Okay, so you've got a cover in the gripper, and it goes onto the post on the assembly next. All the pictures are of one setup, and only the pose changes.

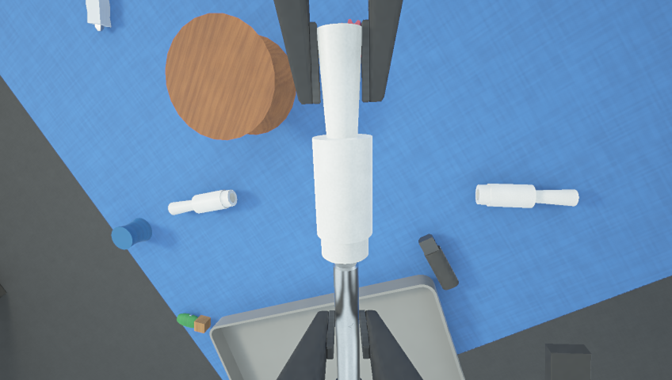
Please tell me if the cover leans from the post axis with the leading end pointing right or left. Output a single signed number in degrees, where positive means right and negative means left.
0
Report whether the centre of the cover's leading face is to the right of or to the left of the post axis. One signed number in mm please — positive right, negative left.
0
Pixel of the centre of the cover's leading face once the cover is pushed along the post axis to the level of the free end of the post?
(345, 262)

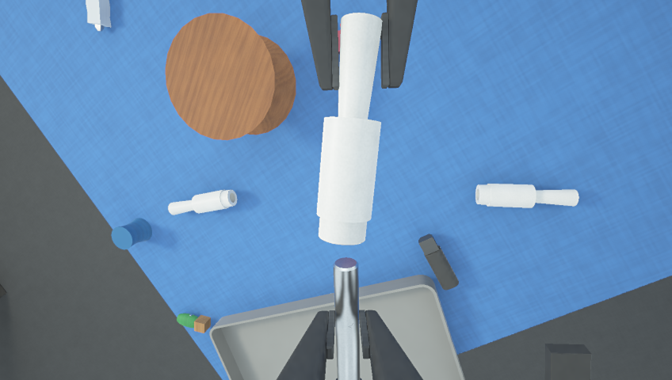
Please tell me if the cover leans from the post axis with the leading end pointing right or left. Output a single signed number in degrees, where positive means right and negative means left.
-7
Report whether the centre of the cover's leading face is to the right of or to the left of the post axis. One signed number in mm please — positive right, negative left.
-1
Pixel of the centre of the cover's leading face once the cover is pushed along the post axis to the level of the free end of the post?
(342, 260)

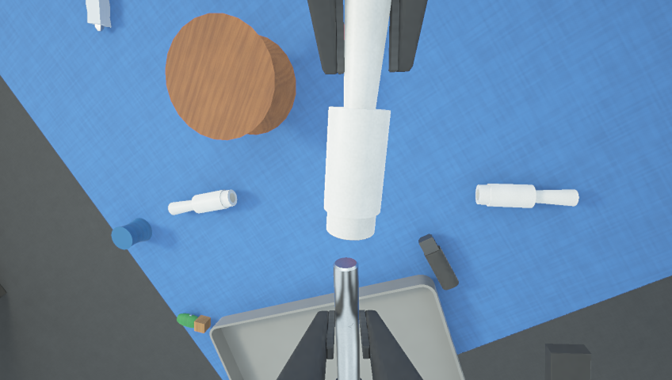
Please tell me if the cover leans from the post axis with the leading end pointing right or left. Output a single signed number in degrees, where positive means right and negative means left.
-5
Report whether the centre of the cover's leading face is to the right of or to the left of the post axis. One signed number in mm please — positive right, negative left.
2
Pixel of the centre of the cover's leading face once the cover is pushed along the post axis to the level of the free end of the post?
(351, 262)

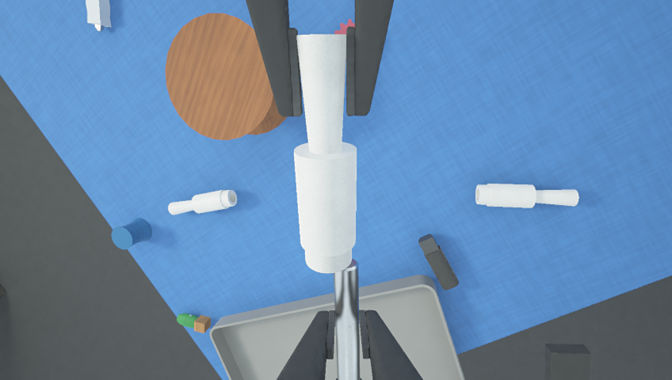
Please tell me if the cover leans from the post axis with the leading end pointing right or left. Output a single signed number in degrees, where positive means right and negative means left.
-1
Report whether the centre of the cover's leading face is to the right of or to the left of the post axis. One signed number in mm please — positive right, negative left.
-6
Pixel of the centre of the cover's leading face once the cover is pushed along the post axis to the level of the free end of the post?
(328, 262)

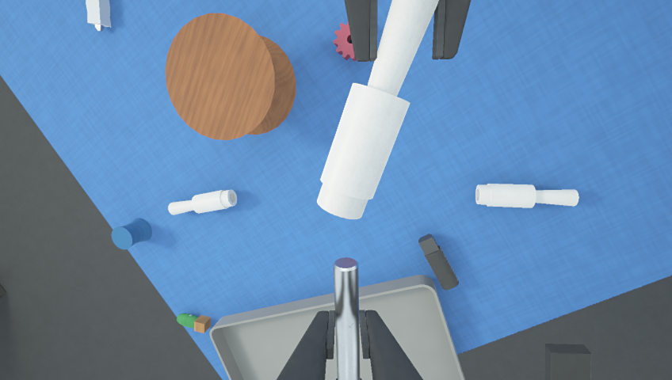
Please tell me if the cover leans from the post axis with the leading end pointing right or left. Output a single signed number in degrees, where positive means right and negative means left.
-21
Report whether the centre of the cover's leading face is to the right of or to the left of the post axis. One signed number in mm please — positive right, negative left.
-2
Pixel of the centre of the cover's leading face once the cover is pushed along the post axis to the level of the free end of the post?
(340, 258)

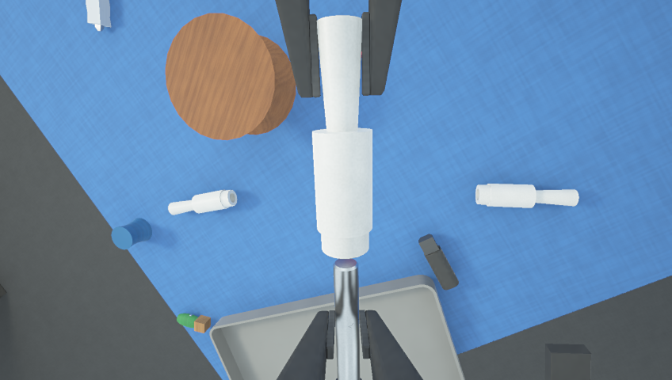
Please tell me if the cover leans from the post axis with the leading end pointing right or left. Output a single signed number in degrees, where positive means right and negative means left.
0
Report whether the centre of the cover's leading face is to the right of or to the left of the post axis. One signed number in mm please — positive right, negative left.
0
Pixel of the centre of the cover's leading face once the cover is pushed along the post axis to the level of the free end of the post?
(345, 262)

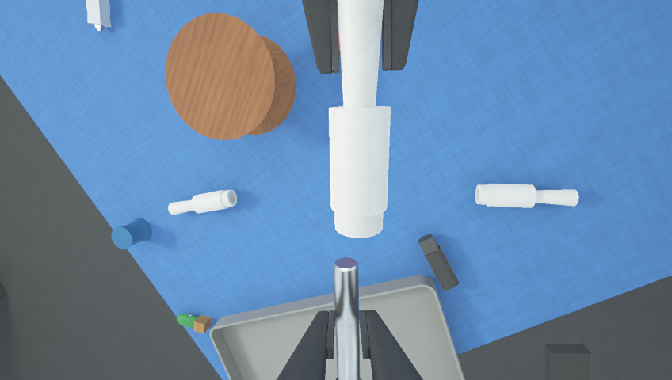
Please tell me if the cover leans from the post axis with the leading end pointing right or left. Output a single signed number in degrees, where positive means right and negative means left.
-1
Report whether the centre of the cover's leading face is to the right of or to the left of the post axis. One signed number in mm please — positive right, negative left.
5
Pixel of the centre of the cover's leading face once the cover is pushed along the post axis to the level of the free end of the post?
(359, 260)

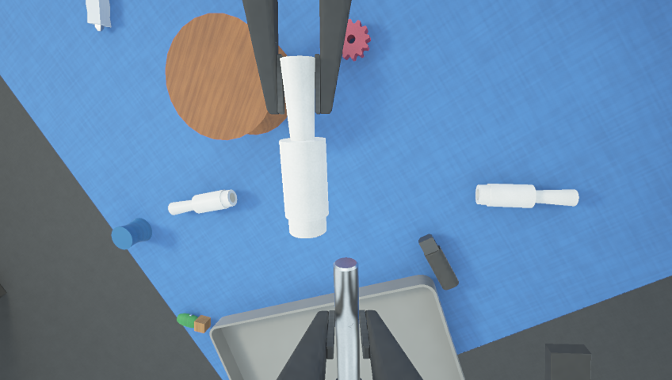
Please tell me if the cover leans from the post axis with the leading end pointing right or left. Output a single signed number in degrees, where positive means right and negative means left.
0
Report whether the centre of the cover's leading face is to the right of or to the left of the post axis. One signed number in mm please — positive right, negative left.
-14
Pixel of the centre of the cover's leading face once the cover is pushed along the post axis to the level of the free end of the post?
(308, 231)
